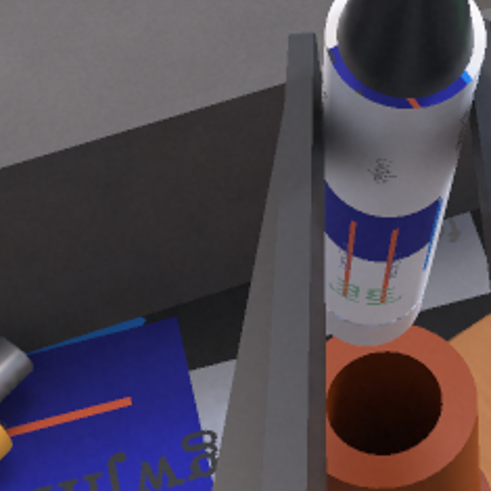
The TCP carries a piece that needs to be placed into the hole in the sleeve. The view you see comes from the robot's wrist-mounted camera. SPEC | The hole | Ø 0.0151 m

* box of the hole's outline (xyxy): [326, 351, 442, 455]
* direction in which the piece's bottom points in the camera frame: [-0.07, 0.41, 0.91]
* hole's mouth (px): (384, 402)
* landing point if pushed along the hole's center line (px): (380, 402)
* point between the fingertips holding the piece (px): (391, 53)

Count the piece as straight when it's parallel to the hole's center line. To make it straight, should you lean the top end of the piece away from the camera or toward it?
away

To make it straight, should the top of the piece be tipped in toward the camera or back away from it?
It should be tipped 14.7 degrees back away from the camera.
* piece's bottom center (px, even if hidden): (366, 295)

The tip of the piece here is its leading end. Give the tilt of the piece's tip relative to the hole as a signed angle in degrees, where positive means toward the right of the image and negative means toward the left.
-5.1°

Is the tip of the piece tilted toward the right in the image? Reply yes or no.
no
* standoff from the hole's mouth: 25.8 mm
